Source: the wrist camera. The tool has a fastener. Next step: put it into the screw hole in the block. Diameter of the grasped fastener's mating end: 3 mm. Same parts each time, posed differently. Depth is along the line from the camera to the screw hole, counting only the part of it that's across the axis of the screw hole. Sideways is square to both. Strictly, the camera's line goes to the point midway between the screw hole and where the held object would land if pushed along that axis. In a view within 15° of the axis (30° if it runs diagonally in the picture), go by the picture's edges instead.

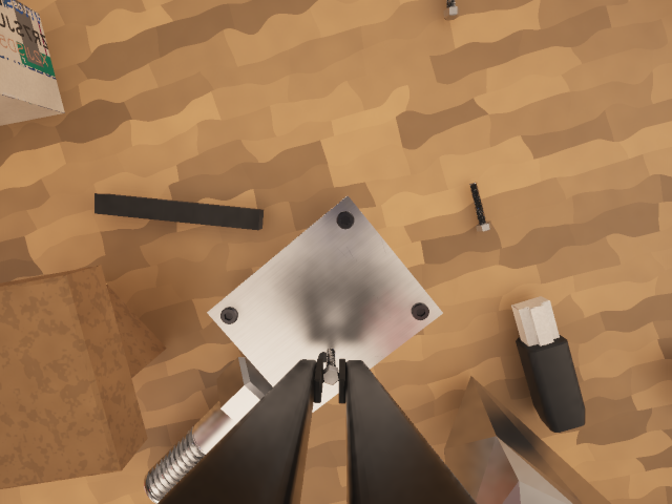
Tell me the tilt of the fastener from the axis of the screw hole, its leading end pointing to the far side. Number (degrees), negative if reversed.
-1
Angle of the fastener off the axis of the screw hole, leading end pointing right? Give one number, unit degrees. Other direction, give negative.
-2
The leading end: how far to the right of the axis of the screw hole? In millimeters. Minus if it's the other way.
+2.2
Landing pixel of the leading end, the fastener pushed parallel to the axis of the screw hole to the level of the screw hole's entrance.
(331, 350)

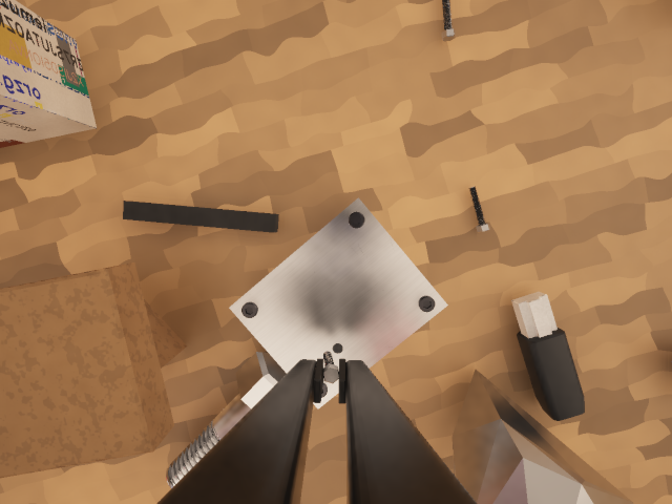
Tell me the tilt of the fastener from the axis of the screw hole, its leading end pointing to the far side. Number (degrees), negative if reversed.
+2
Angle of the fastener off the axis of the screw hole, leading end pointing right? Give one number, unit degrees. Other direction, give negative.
-6
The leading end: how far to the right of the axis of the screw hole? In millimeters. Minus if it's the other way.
-3.4
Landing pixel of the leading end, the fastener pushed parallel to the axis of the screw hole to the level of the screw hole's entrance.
(328, 344)

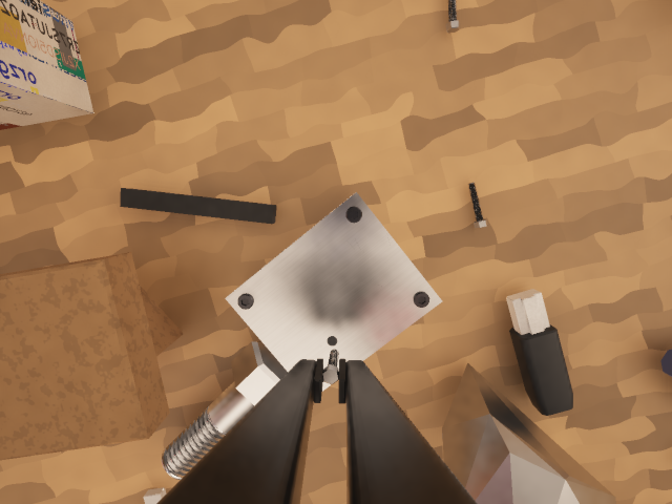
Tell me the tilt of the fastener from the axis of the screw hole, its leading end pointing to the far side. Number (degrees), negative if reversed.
+1
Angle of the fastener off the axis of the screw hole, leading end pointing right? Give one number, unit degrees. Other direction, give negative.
+3
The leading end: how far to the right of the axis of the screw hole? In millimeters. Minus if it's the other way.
+1.1
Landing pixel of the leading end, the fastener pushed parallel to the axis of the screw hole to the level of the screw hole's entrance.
(335, 339)

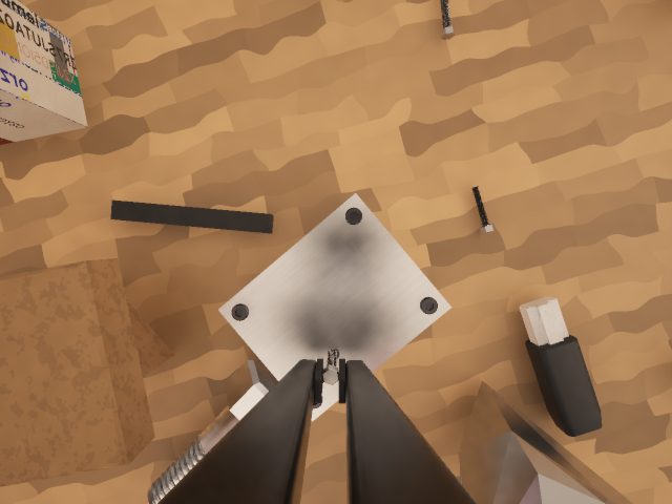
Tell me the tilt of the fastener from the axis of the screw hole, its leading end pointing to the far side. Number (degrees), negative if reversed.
-6
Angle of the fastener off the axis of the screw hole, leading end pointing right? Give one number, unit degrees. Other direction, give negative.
-1
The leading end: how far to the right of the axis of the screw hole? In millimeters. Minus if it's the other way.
-0.6
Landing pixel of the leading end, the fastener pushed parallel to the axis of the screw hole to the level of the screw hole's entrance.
(332, 351)

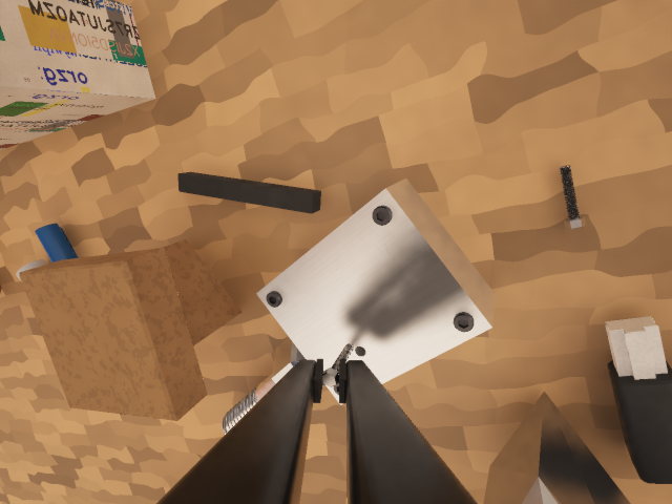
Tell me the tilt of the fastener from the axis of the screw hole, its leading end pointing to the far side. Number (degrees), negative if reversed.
-2
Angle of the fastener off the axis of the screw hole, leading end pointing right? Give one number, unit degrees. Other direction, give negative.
-2
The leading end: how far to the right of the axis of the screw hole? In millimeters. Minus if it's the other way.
-3.6
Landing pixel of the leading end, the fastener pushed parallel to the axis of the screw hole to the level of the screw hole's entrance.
(351, 345)

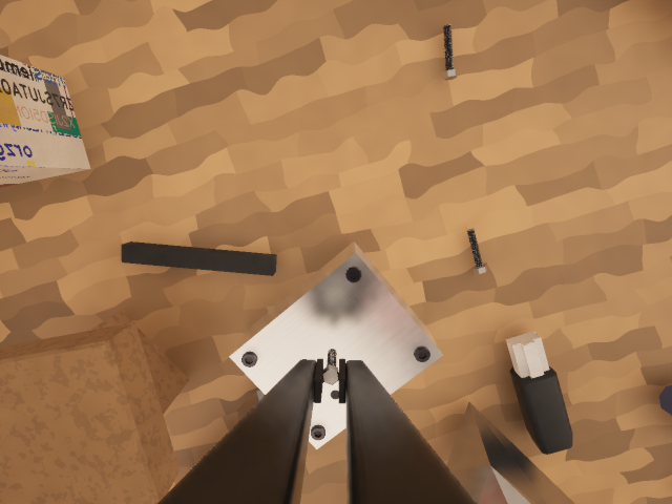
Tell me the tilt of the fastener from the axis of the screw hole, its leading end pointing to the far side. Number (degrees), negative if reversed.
+2
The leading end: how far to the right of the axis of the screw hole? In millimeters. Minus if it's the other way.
-1.8
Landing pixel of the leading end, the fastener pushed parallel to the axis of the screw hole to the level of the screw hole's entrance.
(333, 338)

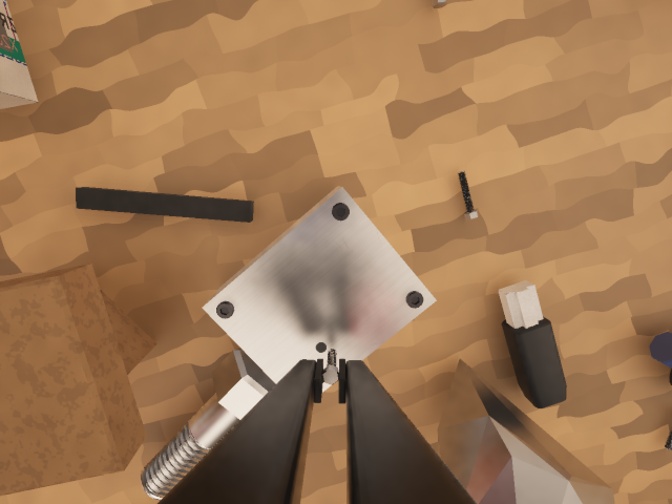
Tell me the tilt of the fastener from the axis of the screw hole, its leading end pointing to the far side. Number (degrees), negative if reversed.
+3
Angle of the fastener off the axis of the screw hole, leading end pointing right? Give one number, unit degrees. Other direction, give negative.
+4
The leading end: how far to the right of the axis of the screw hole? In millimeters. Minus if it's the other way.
+3.7
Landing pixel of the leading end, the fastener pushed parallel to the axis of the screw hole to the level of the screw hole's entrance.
(331, 348)
